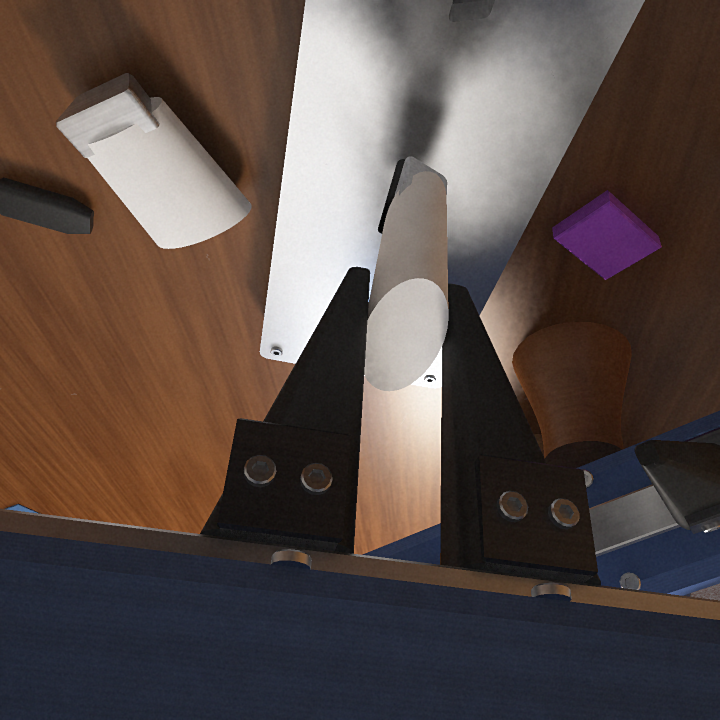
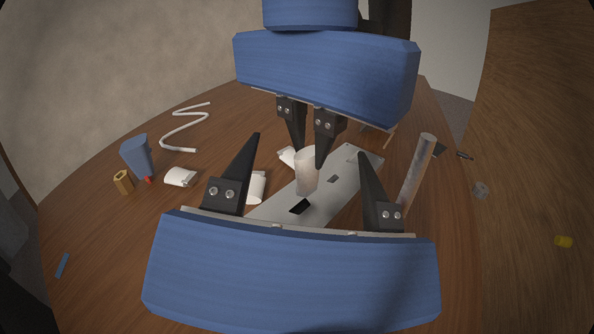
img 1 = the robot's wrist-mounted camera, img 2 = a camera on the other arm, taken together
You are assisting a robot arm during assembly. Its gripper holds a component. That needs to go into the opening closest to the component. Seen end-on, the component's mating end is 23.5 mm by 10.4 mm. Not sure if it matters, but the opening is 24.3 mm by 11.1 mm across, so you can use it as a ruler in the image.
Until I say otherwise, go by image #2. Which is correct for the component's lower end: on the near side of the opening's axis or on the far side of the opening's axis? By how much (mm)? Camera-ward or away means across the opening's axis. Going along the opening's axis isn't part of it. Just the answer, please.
Far side, 8.5 mm
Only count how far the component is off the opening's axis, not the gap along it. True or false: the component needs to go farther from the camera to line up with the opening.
False
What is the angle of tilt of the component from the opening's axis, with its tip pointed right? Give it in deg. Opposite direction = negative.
0
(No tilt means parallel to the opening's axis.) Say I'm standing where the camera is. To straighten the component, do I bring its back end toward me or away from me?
Toward
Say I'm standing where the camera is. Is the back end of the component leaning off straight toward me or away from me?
Away
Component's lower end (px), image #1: (415, 202)
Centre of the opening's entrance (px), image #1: (408, 201)
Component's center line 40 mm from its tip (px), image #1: (403, 329)
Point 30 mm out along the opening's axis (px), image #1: (403, 289)
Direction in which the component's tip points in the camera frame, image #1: [0.11, -0.75, 0.65]
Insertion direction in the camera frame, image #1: [0.08, -0.79, 0.60]
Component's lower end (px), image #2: (307, 191)
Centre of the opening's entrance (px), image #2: (300, 207)
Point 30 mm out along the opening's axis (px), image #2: (300, 183)
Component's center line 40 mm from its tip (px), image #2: (308, 154)
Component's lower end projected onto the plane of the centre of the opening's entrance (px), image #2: (307, 200)
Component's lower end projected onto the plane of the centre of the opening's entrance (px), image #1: (417, 167)
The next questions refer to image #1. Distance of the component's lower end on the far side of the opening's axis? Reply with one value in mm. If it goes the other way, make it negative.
-10.6
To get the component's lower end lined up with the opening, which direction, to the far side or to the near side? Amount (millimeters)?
Far side, 10.6 mm
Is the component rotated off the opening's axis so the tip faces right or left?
Right
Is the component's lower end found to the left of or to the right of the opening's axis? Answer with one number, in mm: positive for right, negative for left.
1.8
